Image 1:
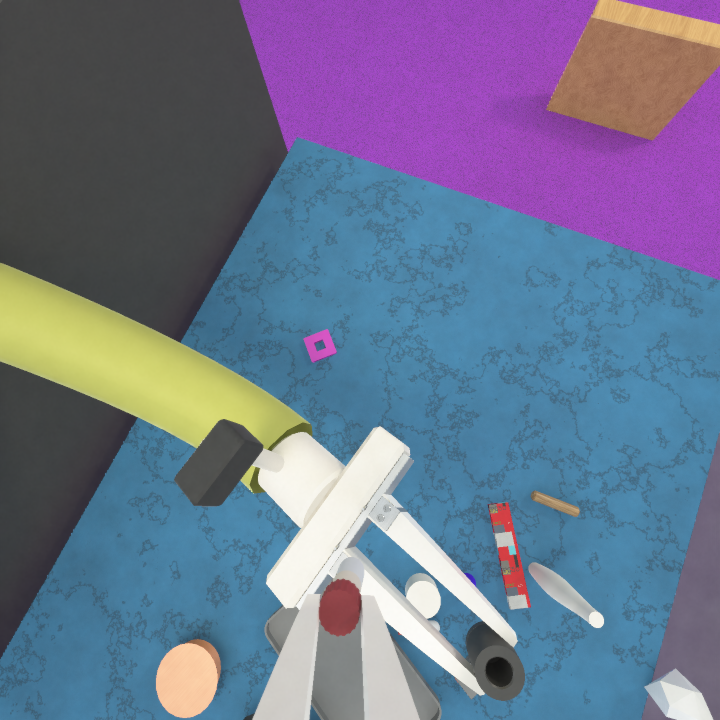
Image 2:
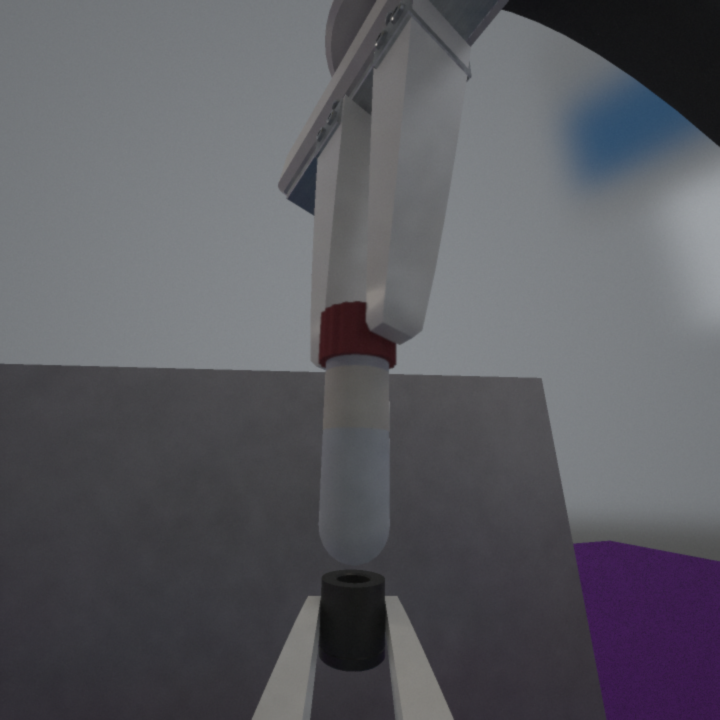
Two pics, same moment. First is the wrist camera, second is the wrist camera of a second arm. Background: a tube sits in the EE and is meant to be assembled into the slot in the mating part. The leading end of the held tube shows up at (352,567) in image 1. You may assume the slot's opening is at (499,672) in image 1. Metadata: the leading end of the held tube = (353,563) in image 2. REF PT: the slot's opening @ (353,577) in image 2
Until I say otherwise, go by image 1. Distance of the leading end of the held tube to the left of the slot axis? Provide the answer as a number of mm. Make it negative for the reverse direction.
72
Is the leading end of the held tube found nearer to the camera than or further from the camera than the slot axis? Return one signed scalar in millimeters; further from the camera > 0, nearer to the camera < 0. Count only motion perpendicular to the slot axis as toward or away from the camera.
-73
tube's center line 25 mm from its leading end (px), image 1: (347,585)
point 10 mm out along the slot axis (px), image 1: (504,684)
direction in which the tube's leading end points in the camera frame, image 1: [0.12, 0.19, 0.98]
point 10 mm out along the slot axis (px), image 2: (353,552)
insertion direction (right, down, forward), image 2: [-0.02, 0.96, -0.29]
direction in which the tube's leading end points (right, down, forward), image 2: [-0.02, 0.96, -0.29]
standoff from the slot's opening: 28 mm
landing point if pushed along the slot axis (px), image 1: (357,551)
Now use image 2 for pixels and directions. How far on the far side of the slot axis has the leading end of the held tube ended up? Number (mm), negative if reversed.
-102
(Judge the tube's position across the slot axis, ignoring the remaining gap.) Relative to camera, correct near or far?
Far
